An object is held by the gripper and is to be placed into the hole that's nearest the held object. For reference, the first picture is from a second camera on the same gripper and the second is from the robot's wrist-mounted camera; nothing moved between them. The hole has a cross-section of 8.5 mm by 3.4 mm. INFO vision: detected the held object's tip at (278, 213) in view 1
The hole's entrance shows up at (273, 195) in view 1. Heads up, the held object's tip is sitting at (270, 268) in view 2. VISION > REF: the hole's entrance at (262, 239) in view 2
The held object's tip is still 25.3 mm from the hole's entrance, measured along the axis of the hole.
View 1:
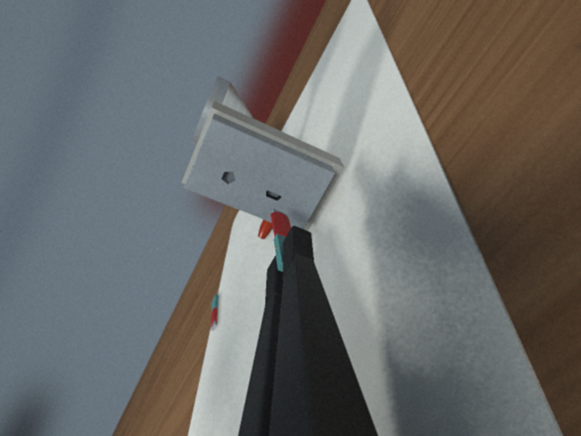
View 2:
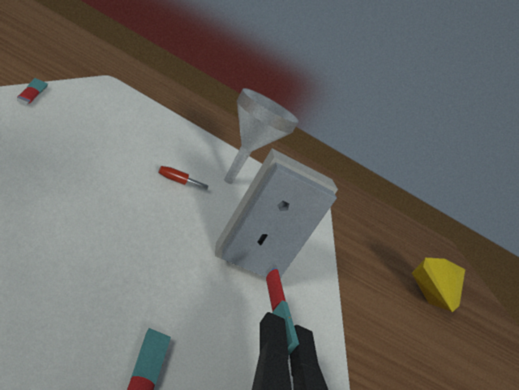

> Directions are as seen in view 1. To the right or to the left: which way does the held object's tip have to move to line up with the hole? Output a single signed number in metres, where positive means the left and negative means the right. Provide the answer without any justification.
+0.0020
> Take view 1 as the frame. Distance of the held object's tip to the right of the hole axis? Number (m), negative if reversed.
+0.0020
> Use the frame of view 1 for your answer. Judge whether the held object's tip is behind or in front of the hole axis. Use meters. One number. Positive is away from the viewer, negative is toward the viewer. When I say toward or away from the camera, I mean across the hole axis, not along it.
-0.0027
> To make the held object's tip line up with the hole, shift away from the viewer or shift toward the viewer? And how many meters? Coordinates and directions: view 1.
0.0027 m away
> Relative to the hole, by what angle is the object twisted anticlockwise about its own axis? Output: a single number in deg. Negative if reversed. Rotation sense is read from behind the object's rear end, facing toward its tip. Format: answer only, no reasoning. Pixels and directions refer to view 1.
-3
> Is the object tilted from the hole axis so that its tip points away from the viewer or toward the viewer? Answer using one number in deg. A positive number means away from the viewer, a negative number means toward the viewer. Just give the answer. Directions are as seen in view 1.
+3
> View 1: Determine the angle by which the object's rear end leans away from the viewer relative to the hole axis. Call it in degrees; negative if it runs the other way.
-3
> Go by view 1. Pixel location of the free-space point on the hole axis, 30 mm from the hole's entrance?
(275, 224)
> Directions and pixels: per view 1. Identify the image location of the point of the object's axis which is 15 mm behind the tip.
(282, 227)
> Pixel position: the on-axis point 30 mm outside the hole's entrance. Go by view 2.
(266, 271)
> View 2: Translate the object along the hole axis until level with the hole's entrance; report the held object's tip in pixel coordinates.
(266, 242)
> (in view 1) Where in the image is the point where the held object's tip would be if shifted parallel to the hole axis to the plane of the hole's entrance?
(276, 190)
